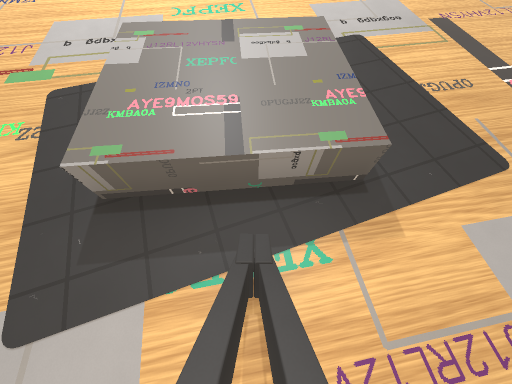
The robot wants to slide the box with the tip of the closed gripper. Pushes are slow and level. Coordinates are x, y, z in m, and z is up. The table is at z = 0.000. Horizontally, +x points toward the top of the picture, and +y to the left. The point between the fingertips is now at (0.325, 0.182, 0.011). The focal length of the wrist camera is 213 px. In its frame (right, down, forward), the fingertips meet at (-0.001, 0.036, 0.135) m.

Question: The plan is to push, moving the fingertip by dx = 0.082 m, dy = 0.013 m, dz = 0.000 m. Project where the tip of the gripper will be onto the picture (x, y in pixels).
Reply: (238, 149)

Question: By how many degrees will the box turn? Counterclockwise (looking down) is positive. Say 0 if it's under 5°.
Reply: 0
